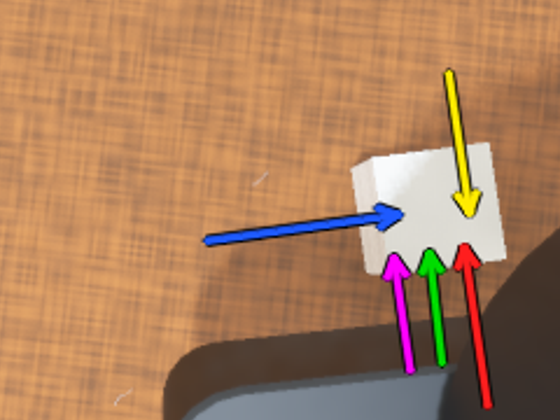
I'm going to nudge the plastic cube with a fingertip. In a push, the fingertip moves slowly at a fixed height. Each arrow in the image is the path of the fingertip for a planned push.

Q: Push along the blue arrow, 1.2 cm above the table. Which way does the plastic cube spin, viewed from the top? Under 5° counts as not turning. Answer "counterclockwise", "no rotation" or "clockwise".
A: no rotation
